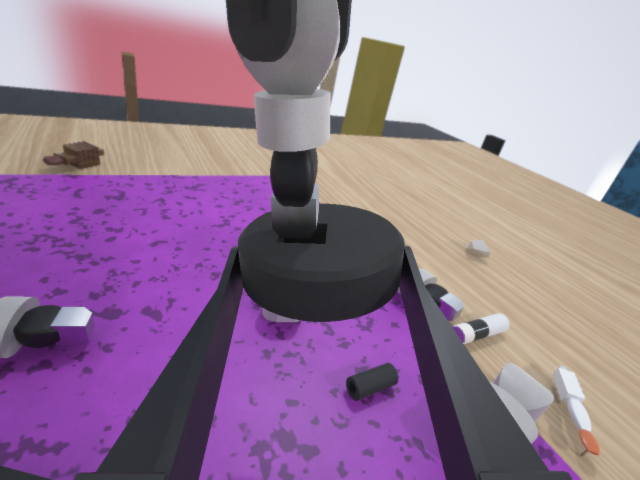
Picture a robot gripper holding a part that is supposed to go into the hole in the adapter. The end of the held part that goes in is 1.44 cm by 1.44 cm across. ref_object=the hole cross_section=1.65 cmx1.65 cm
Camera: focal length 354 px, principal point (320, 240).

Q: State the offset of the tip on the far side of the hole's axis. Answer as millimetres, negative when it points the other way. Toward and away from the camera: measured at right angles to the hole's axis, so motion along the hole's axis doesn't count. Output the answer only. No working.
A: 0.3
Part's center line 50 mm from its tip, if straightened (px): (292, 75)
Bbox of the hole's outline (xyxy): [276, 222, 327, 244]
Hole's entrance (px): (303, 232)

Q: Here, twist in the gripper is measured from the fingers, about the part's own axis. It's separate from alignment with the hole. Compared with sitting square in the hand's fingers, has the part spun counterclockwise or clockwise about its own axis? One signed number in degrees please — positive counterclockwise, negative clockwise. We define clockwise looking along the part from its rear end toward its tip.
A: 20
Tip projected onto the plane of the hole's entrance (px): (297, 232)
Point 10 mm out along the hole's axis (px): (302, 206)
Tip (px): (297, 231)
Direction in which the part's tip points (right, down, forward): [-0.01, 0.89, 0.45]

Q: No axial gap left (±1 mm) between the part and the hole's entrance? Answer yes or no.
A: Yes
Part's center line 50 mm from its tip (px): (293, 75)
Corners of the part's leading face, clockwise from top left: (284, 225), (312, 226), (310, 238), (280, 237)
